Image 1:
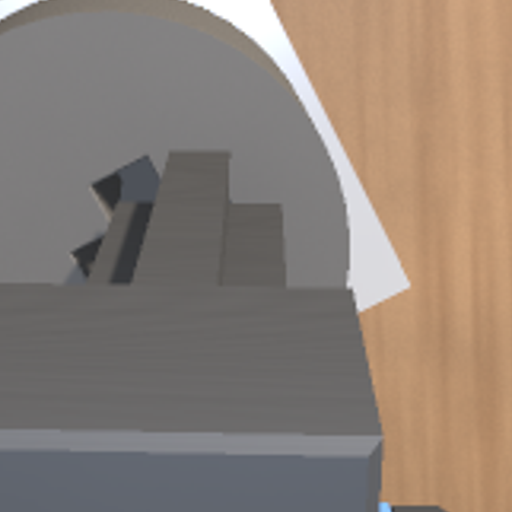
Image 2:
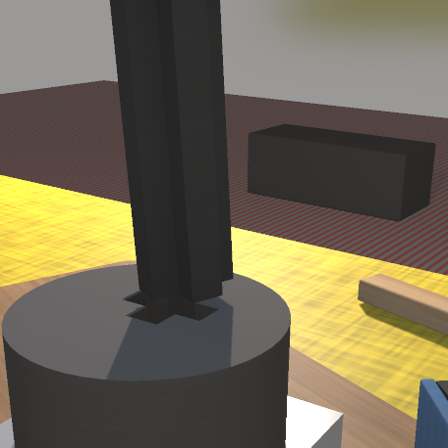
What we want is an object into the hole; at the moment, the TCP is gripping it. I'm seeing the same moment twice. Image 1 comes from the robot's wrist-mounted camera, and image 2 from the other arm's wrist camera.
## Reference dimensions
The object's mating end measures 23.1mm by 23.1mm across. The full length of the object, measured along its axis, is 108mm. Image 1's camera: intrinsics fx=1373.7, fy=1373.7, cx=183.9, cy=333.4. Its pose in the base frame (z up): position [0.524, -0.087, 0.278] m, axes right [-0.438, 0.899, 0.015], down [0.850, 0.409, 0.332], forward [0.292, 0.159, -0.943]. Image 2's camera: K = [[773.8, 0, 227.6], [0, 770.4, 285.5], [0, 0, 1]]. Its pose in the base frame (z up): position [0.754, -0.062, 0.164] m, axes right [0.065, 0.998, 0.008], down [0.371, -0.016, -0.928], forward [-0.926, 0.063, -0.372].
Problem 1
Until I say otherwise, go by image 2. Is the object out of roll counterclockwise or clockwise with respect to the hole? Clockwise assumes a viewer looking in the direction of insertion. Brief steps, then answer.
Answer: Across its leading end, its midline runs from (146, 294) to (225, 273)
Matched to the hole, that would run from (159, 301) to (211, 268)
So it's rolled about 28° clockwise
So: clockwise
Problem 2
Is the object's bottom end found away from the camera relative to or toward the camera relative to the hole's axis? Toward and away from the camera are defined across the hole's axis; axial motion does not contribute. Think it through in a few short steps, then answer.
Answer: Image 2: leading end at (186, 284), hole at (170, 303)
Image 1: leading end at (199, 231), hole at (158, 242)
Let g be the gap along the axis, d the offset away from image 2's camera, and s the offset to the right in image 2
s ≈ 4.2 mm
In image 2 it looks 5.0 mm out along the axis: 0.92 g + 0.39 d = 5.0
In image 1 it looks -1.7 mm out along the axis: 0.27 g - 0.87 d + 0.41 s = -1.7
Solving: g = 3.3 mm, d = 5.0 mm
So: away
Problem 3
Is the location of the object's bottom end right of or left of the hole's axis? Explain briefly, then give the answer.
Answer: Leading end at (186, 284), hole at (170, 303)
Gap along the axis ≈ 3.3 mm
Pushed straight in, it lands at (186, 295)
Its miss has a component of 16.2 px right
Scale that way ≈ 3.89 px/mm
Offset = 16.2 / 3.89 = 4.2 mm
So: right
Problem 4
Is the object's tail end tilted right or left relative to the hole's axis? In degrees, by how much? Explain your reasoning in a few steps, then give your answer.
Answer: Leading end at (186, 284)
50 mm back along its center line: (172, 88)
If it were straight, that would be at (184, 87)
The difference has a component of 12.2 px left
At about 4.28 px/mm, that's 12.2 / 4.28 = 2.9 mm
Its tail end leans asin(2.9 / 50) = 3° that way, so its leading end points right
So: left, 3°
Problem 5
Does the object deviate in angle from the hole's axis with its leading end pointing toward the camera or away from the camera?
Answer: away
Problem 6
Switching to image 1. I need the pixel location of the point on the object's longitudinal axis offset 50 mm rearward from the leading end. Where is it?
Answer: (180, 355)
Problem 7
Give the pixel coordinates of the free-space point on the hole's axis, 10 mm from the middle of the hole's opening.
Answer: (157, 262)
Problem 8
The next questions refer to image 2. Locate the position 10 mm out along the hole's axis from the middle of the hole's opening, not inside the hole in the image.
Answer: (170, 266)
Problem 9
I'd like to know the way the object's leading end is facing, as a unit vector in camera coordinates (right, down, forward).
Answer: [0.05, 0.91, 0.41]
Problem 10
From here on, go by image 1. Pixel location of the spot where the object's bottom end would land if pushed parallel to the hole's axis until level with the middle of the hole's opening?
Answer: (198, 225)
